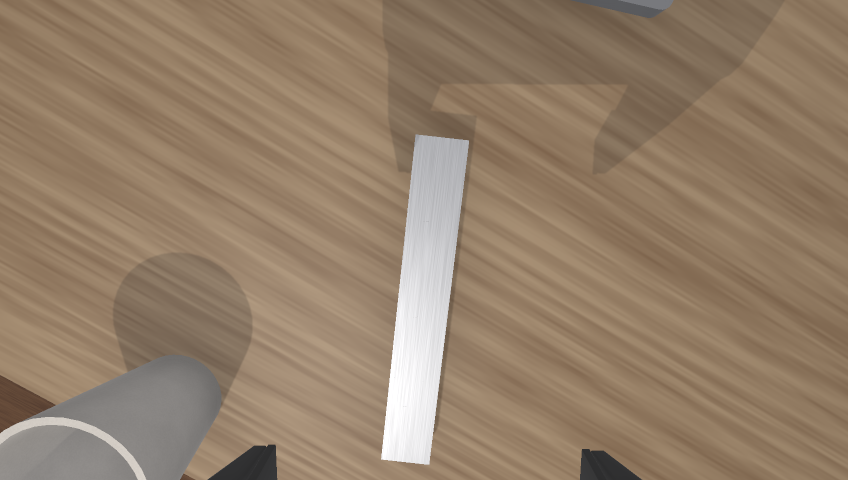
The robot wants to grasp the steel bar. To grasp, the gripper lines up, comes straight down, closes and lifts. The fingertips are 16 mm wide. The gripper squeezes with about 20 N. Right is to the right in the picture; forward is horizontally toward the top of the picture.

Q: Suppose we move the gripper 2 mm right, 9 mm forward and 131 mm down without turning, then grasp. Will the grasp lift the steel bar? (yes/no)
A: yes
